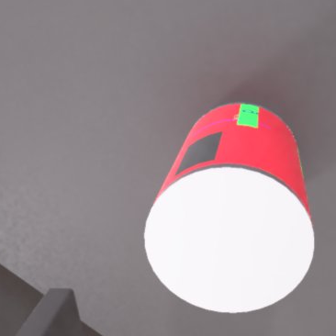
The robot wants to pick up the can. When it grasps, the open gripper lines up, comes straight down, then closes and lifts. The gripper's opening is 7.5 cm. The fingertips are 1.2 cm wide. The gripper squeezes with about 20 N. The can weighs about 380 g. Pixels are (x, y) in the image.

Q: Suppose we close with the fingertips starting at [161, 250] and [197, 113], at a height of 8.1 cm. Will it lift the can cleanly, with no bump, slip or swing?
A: No.
